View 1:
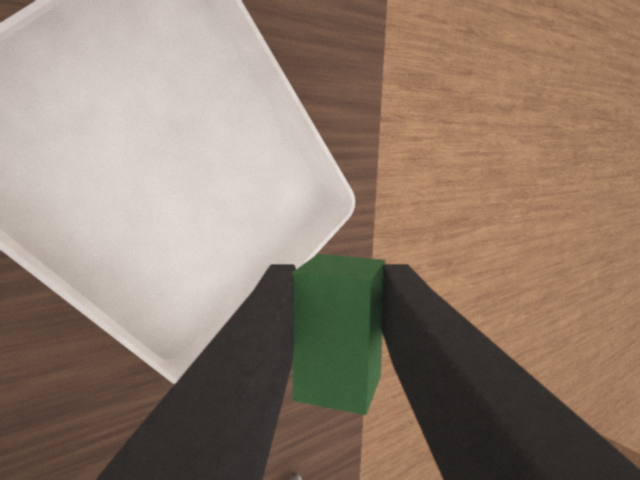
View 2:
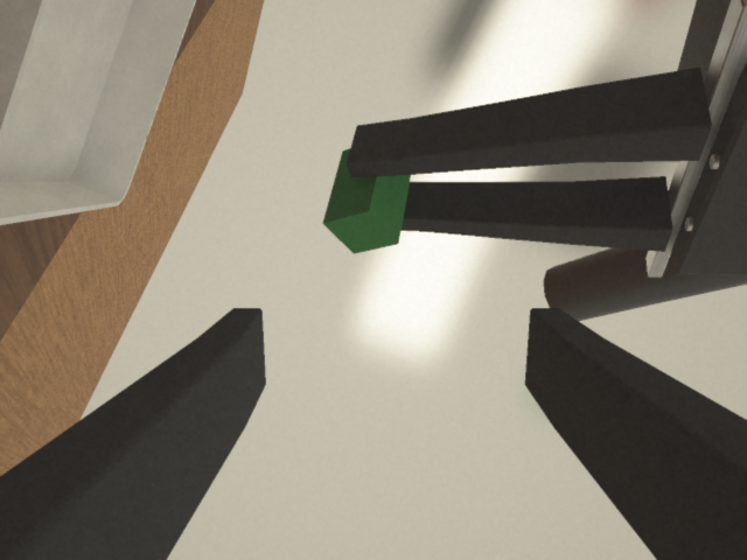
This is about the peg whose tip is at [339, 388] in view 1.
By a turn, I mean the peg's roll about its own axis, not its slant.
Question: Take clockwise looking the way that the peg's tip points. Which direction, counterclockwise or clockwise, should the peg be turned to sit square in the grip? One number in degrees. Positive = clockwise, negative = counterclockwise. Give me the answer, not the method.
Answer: -18
